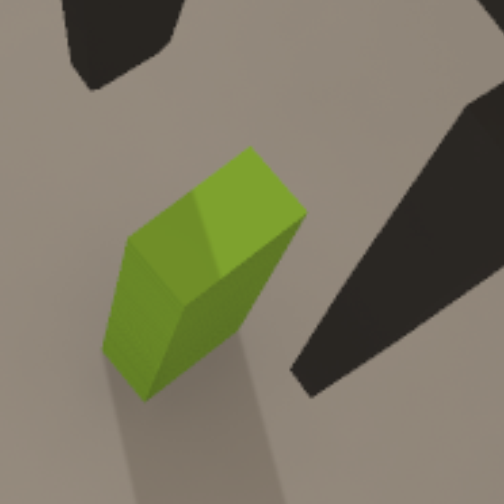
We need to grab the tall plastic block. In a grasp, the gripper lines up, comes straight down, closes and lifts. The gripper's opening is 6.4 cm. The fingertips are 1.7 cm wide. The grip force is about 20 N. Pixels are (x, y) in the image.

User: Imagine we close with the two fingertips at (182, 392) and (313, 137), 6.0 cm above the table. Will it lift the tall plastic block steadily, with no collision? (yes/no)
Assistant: yes
